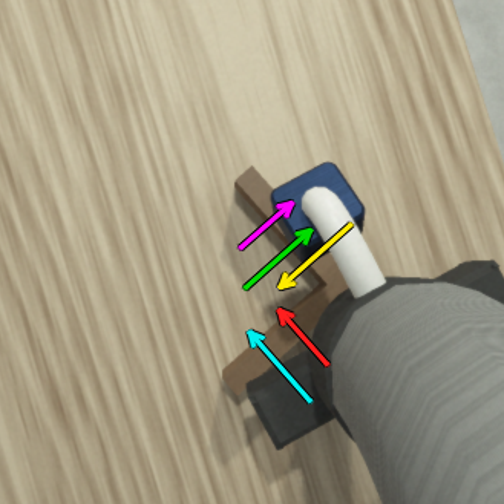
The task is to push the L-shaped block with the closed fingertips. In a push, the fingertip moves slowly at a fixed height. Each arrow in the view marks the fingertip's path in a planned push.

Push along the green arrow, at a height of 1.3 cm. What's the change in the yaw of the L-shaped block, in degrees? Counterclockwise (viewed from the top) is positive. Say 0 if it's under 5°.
-13
